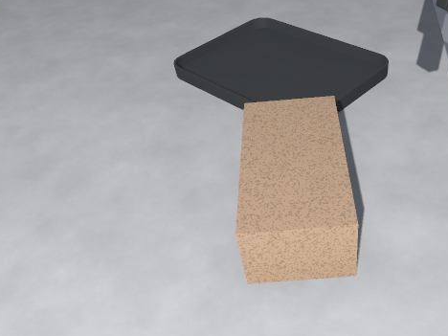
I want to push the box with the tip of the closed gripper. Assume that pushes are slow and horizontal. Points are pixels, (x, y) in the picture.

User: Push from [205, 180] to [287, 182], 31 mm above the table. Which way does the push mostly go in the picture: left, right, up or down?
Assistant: right

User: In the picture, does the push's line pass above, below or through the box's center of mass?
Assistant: Through it

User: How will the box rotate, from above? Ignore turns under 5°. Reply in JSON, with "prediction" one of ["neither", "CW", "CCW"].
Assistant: {"prediction": "neither"}
